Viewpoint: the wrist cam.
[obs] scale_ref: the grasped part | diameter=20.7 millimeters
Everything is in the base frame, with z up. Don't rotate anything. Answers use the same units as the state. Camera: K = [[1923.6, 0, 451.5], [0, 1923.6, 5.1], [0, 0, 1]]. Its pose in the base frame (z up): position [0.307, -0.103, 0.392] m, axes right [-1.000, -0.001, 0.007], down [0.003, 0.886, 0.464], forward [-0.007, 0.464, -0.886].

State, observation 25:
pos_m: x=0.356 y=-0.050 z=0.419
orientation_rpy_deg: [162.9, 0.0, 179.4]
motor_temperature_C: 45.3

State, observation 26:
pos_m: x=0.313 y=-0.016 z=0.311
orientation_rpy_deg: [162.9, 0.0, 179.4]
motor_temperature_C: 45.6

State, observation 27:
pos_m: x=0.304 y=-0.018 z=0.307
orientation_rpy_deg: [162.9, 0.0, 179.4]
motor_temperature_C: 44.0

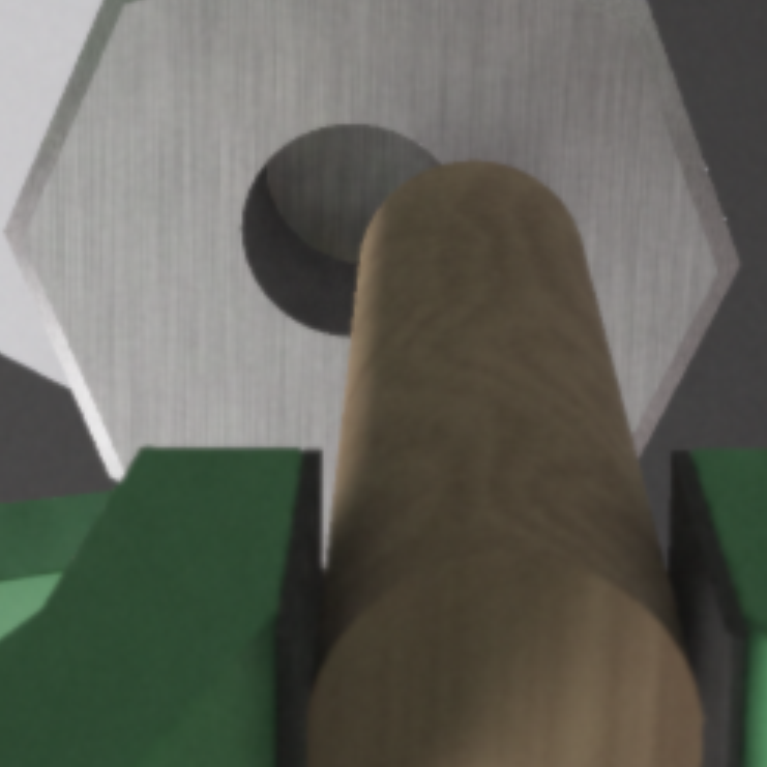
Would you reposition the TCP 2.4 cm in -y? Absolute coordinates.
x=0.304 y=-0.042 z=0.307
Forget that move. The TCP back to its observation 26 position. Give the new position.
x=0.313 y=-0.016 z=0.311
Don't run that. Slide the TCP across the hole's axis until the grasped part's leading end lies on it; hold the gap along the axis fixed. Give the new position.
x=0.316 y=-0.017 z=0.307
